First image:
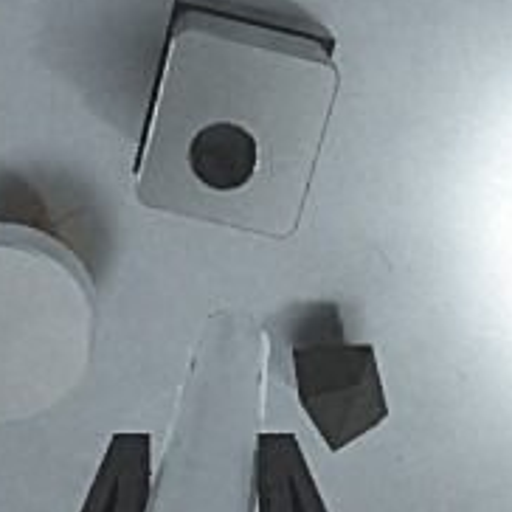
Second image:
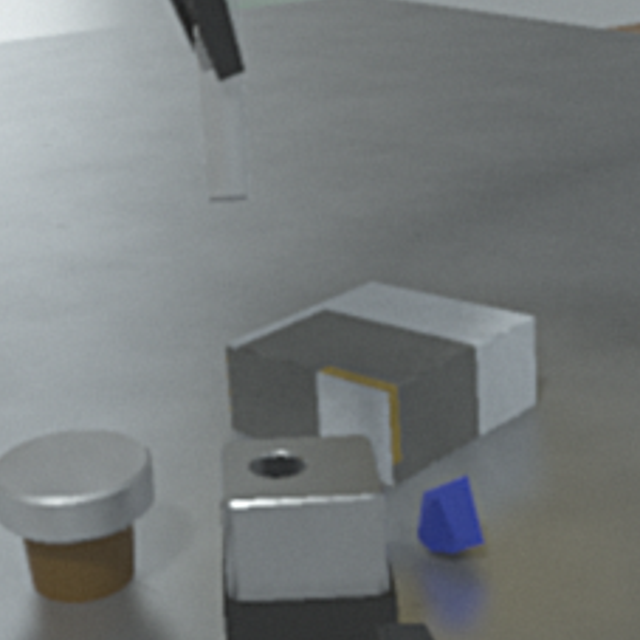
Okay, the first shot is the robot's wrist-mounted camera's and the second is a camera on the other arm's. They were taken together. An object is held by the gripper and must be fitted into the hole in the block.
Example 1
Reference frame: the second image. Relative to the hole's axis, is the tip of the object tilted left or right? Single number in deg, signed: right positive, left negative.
-1
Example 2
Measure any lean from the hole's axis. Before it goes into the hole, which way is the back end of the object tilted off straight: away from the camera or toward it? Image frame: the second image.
The back end is tilted 6° away from the camera.
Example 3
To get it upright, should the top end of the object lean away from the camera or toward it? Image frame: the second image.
toward
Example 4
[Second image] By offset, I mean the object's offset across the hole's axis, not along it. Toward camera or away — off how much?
1.3 mm toward the camera.
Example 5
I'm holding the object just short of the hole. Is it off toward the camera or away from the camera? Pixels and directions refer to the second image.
It's off toward the camera.
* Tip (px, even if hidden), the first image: [231, 344]
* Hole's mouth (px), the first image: [223, 156]
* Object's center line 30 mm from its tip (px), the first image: [205, 485]
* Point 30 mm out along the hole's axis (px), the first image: [227, 214]
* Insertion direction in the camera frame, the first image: [0.00, -0.22, 0.97]
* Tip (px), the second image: [228, 198]
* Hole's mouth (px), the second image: [277, 465]
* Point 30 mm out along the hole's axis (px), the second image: [267, 331]
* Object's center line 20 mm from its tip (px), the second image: [222, 99]
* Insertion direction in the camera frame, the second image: [0.10, 0.97, 0.23]
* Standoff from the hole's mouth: 0.0593 m
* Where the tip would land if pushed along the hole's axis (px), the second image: [251, 469]
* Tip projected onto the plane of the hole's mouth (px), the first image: [222, 188]
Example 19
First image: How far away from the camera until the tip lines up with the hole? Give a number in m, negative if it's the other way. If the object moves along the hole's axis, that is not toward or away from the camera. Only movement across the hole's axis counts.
-0.0058
